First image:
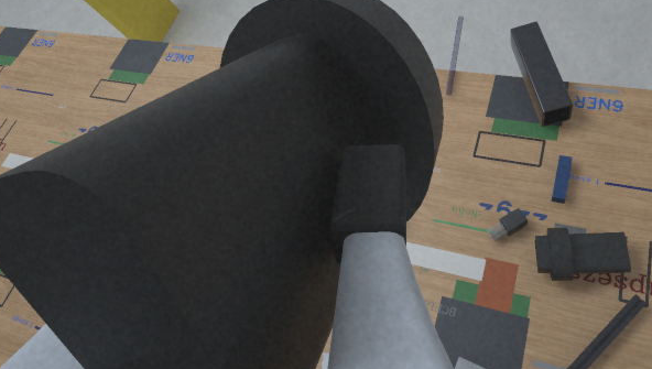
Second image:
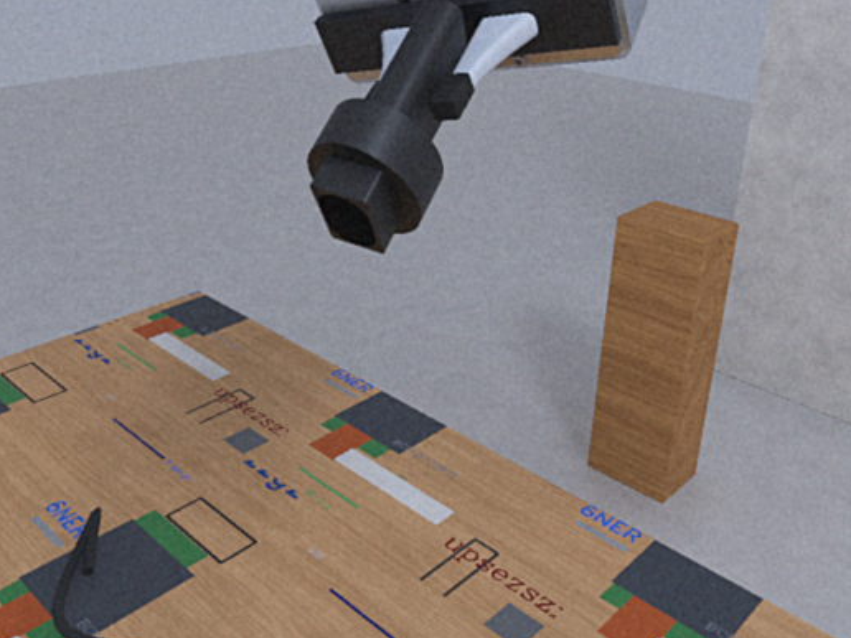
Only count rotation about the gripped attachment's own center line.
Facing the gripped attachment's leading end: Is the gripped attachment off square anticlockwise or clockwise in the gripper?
clockwise
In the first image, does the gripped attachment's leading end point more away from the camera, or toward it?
away
